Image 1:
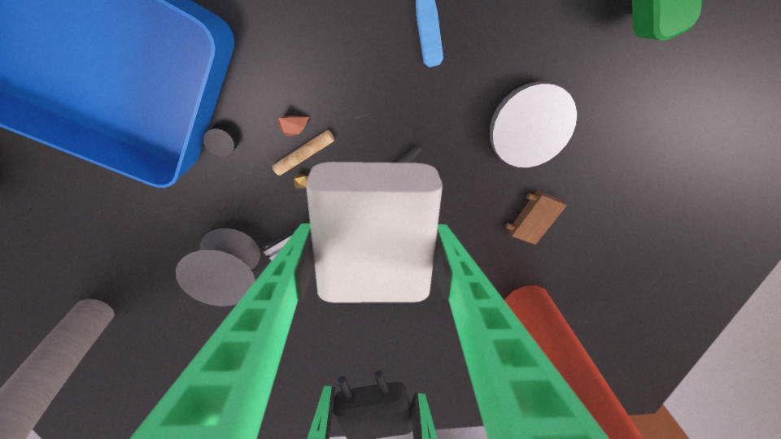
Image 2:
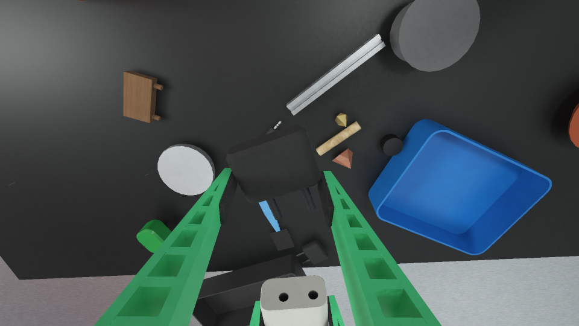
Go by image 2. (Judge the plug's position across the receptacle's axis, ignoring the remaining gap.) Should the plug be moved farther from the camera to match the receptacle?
No

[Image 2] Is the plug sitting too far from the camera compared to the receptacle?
Yes

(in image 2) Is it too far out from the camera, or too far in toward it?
Too far out from the camera, 3.9 mm.

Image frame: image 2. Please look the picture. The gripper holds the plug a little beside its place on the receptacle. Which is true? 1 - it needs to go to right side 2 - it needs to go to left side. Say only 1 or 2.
2

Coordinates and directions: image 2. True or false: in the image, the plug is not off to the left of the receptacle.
True

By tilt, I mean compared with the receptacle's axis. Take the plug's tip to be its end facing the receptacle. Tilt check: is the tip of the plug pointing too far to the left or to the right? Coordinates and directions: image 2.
right

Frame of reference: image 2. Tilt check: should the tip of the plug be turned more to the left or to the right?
left
